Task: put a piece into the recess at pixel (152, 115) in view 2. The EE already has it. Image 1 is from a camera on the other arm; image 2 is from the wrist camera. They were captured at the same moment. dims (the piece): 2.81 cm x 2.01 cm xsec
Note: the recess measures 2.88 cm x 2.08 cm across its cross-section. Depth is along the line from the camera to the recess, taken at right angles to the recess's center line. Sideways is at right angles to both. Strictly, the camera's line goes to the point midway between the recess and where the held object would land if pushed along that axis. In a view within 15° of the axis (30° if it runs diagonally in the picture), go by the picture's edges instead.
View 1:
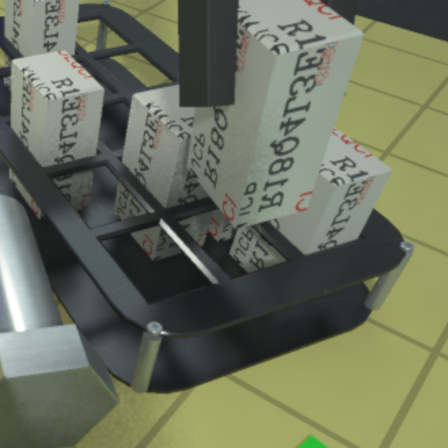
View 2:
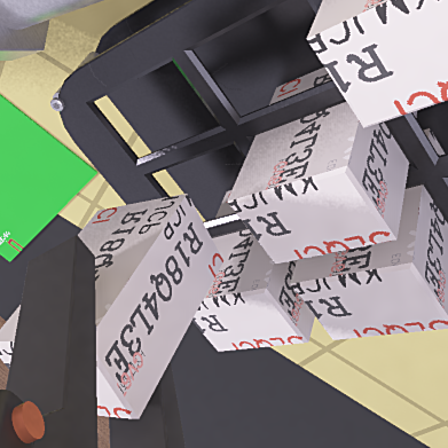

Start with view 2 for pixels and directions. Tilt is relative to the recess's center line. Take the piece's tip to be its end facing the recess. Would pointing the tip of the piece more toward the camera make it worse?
No
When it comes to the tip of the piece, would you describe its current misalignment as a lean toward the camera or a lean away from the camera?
Away
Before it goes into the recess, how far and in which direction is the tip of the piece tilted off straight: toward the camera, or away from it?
3.2° away from the camera
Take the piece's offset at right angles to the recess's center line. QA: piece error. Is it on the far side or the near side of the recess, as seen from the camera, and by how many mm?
Far side, 14 mm
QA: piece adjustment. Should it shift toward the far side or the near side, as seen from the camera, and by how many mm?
Near side, 14 mm
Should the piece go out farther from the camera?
No
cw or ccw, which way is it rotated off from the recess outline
cw
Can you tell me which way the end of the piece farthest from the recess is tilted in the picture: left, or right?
Left
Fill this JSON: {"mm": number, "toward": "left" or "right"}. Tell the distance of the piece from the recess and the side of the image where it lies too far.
{"mm": 16, "toward": "right"}
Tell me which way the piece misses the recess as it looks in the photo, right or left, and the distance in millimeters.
Right, 16 millimeters
